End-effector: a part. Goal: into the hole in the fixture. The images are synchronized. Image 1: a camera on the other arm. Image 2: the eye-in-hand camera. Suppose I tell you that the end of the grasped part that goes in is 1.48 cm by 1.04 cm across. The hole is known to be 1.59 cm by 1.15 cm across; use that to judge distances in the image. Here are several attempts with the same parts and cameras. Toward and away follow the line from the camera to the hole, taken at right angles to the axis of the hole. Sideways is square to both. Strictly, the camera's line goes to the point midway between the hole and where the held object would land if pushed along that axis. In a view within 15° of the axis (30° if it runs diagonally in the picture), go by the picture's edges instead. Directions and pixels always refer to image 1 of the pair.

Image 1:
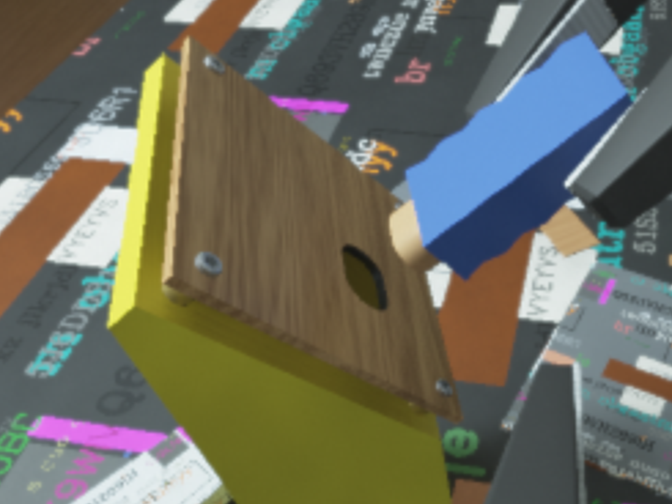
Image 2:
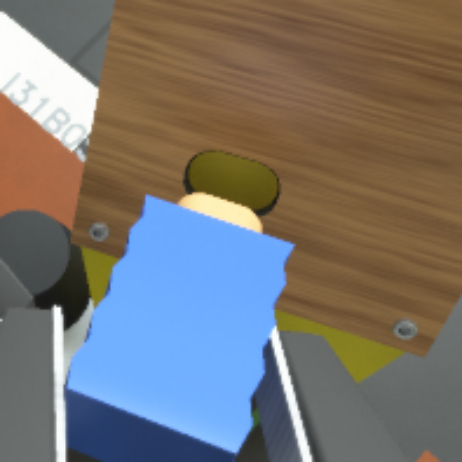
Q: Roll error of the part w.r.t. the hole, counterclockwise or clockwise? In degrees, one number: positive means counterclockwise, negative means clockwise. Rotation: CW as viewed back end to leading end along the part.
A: -3
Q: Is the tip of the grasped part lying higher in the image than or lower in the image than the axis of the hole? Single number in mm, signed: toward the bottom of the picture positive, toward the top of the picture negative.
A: +0.1
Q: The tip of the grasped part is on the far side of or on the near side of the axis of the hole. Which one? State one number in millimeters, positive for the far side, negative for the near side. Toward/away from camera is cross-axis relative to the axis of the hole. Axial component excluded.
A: +0.1
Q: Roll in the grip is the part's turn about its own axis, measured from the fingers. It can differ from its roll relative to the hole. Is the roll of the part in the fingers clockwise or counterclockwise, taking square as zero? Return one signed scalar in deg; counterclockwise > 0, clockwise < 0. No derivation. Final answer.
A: -2
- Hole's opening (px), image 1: (365, 277)

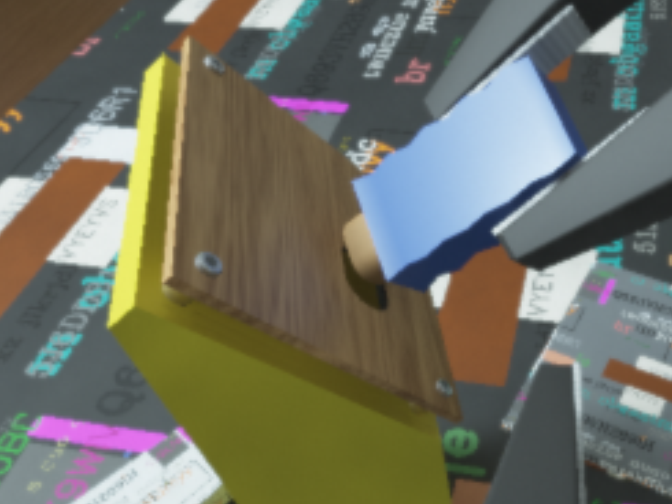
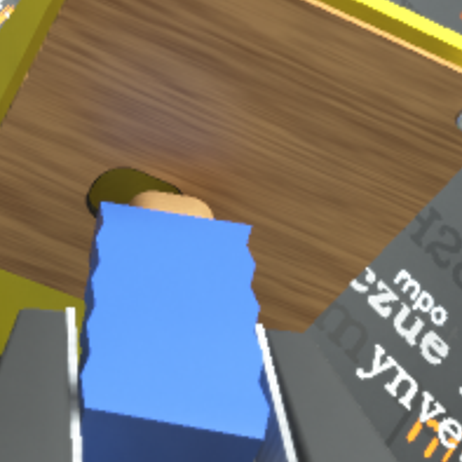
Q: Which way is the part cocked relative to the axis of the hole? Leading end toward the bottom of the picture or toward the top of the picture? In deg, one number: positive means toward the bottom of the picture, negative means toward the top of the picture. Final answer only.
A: -3
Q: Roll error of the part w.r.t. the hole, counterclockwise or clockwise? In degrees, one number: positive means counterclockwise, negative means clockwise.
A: +18
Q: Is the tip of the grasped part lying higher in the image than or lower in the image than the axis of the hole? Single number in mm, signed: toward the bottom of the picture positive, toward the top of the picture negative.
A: -3.8
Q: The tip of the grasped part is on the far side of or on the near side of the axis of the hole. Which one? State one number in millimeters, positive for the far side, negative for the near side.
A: +4.6
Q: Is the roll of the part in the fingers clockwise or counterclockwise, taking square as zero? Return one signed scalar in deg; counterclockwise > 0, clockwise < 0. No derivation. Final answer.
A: 0
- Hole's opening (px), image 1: (365, 277)

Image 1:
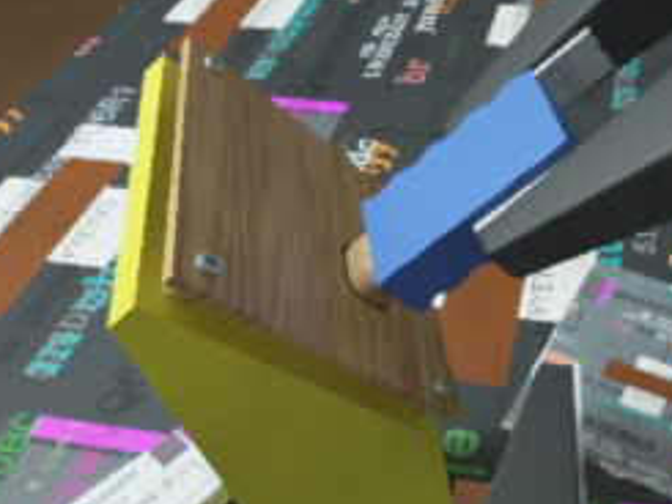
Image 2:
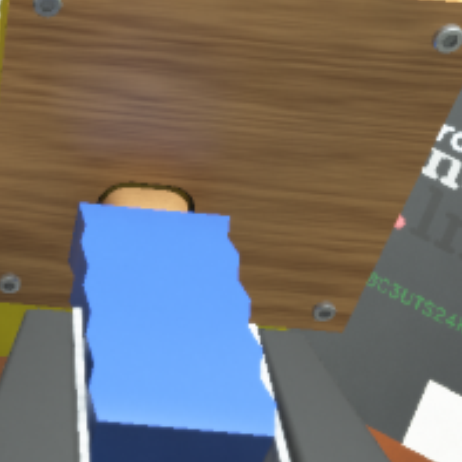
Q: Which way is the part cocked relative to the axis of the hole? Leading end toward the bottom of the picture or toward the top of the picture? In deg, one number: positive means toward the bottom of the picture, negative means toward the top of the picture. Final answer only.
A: 0
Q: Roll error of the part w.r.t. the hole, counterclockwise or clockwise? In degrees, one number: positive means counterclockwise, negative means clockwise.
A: 0
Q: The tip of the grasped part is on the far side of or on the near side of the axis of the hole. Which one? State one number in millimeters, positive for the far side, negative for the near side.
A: -0.4
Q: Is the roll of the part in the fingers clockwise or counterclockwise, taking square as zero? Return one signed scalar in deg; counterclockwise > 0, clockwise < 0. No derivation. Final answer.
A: 0
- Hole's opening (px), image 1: (365, 277)

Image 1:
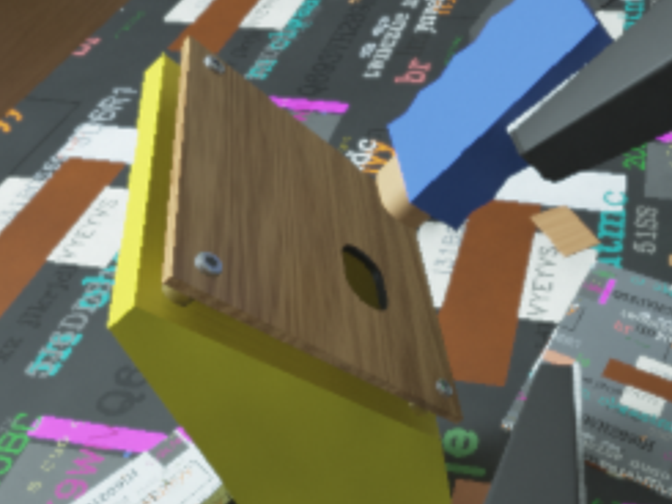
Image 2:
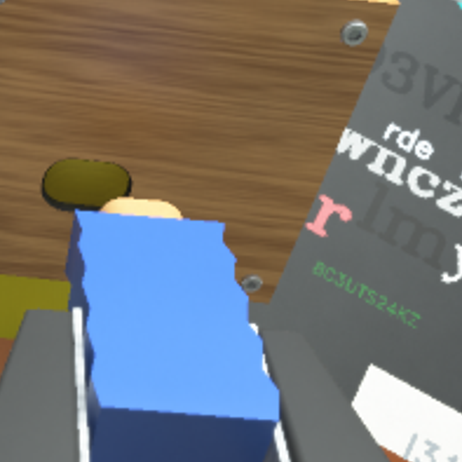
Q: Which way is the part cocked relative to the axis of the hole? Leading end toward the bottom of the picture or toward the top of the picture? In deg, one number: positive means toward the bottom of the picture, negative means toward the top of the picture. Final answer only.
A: +4
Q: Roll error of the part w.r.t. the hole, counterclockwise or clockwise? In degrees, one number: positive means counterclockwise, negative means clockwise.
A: +2
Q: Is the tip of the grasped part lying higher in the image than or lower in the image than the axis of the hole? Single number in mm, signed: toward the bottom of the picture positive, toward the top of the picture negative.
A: -8.0
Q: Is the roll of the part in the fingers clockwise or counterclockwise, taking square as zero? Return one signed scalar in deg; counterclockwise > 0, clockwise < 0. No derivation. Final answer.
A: 0
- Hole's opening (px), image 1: (365, 277)
